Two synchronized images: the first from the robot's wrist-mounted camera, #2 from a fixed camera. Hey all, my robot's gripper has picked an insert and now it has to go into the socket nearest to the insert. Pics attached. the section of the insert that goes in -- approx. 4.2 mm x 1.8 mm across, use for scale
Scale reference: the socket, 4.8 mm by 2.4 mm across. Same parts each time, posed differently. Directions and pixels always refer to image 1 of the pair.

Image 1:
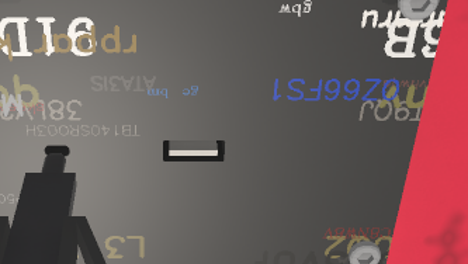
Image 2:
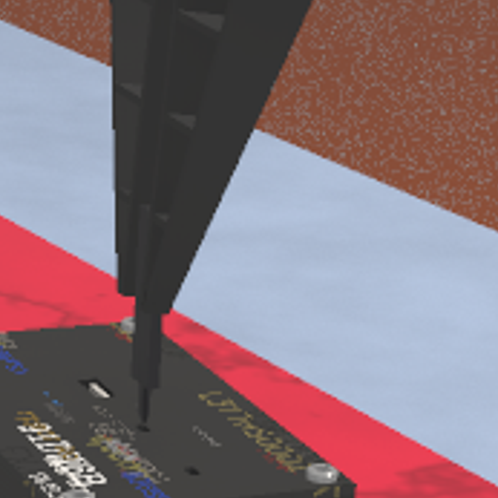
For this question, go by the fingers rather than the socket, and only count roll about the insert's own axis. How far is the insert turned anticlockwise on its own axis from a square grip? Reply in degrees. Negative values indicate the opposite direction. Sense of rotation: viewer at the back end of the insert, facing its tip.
0

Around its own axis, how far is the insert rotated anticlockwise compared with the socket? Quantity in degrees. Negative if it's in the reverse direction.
0

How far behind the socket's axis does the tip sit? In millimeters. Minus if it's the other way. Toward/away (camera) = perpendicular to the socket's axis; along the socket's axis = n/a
0.0

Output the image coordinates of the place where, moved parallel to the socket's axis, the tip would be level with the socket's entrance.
(57, 150)

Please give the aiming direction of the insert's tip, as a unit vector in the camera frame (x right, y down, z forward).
[-0.01, -0.62, 0.79]

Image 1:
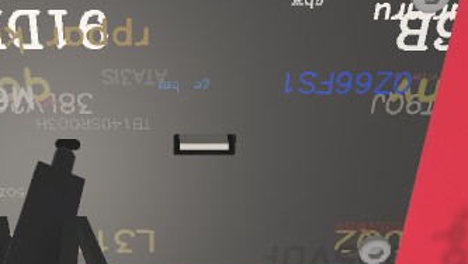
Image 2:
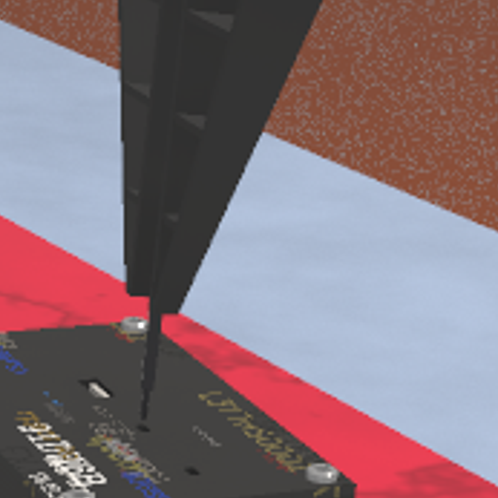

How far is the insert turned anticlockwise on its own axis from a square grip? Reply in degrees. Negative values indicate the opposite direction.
-24

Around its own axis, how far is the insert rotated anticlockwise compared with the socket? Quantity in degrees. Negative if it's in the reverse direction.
-24

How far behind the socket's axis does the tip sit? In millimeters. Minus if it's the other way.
0.0

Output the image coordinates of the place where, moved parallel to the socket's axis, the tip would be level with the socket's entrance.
(67, 144)

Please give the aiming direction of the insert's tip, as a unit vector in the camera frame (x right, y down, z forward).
[0.05, -0.65, 0.76]

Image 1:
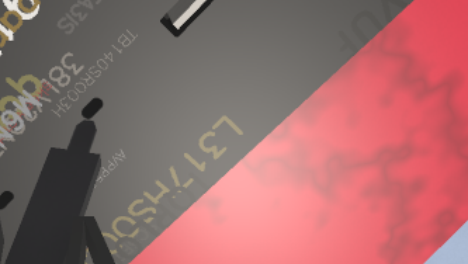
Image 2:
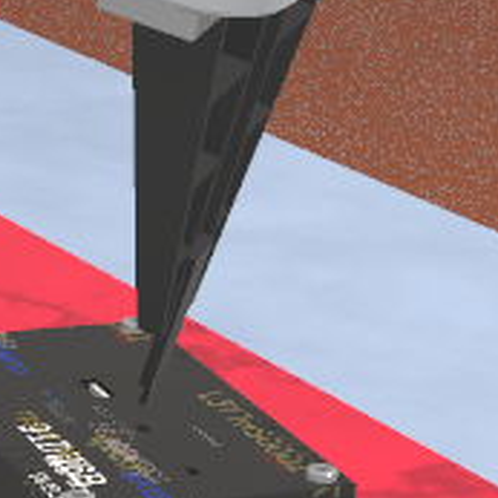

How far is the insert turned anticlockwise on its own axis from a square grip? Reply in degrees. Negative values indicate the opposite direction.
1

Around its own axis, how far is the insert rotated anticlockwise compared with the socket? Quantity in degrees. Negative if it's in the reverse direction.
-45

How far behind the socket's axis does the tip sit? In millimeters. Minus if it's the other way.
0.1

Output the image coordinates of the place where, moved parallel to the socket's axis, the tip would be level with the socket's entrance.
(86, 109)

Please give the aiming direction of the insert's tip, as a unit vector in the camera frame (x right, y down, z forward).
[0.20, -0.80, 0.57]

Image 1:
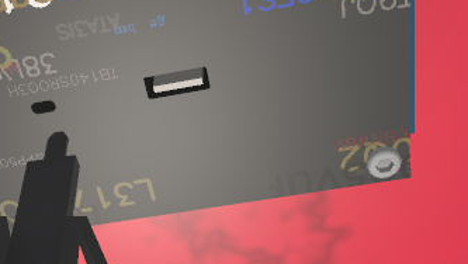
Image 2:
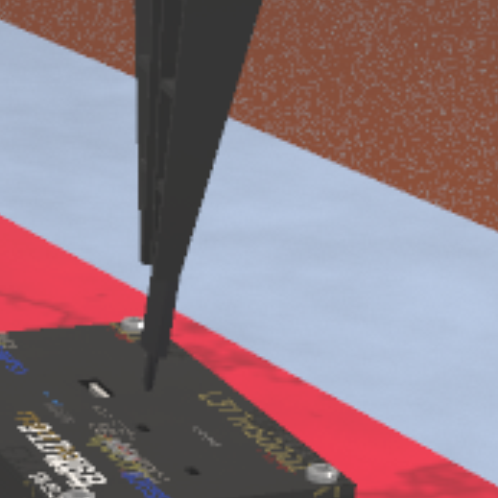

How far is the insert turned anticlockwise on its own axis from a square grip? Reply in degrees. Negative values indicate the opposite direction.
12

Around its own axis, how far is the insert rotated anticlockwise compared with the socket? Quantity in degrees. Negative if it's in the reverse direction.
-1

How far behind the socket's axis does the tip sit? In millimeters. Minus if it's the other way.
0.0

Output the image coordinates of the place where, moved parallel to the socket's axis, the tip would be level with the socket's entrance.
(64, 113)

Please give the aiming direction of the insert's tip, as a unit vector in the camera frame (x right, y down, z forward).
[0.02, -0.74, 0.67]
